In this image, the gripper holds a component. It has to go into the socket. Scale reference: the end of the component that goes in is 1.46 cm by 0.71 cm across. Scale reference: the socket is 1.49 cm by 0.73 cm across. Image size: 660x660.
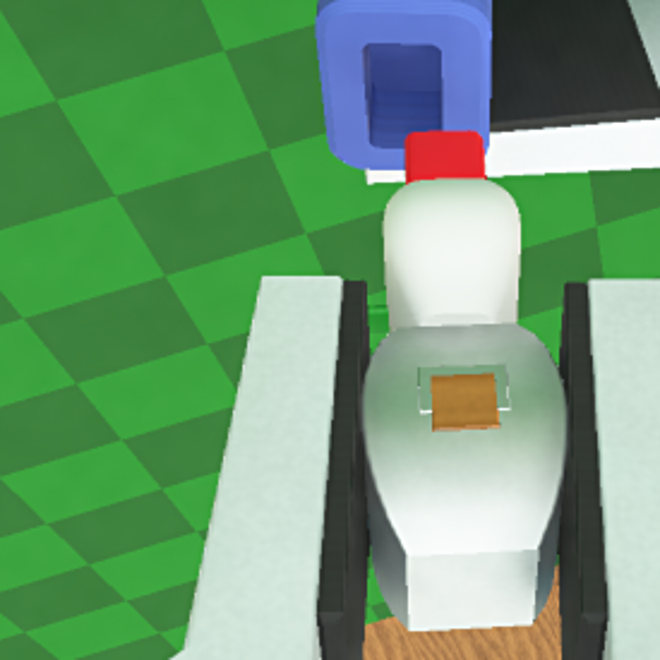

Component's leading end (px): (443,185)
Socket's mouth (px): (403,98)
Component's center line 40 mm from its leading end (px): (469,556)
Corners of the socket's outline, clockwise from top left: (361,42), (441,44), (443,149), (369,148)
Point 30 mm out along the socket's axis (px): (389,365)
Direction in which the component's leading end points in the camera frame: [-0.09, -0.79, 0.61]
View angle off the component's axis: 46°

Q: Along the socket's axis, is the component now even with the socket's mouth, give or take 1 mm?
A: No
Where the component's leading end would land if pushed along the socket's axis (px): (446,110)
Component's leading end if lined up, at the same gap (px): (399,173)

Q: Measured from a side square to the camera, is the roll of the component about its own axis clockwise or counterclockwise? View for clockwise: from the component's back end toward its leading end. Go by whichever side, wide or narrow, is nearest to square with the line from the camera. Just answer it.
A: Clockwise

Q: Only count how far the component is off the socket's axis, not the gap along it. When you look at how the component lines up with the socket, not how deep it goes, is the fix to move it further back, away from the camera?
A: No

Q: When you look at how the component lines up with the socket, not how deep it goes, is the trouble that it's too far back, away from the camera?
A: Yes

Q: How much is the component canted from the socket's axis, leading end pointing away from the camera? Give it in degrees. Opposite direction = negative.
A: +6

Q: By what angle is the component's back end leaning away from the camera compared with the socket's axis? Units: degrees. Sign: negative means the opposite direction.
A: -6

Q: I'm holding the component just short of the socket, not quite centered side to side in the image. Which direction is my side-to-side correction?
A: Leftward.

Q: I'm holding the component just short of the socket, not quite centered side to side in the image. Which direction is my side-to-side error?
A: Rightward.

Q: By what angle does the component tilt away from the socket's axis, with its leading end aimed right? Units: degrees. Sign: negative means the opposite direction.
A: -4

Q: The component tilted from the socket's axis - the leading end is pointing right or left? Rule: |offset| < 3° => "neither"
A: Left
